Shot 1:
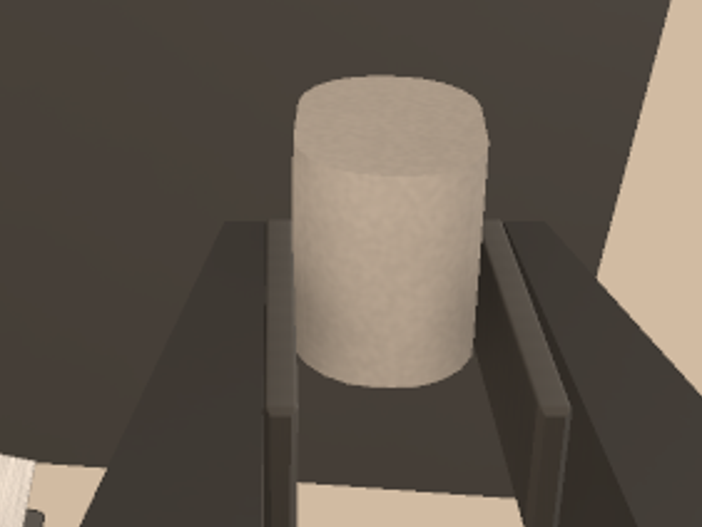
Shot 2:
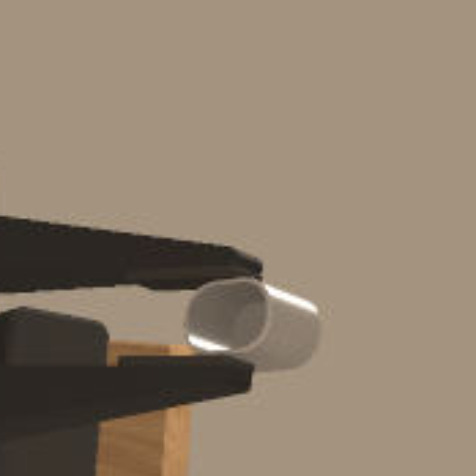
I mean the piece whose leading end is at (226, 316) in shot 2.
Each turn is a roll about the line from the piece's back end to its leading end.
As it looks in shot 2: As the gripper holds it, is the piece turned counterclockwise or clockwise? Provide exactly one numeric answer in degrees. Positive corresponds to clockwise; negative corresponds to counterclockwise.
-4

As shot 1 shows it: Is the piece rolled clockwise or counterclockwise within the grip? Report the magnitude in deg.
4 deg clockwise

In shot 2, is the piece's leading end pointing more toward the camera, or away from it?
toward
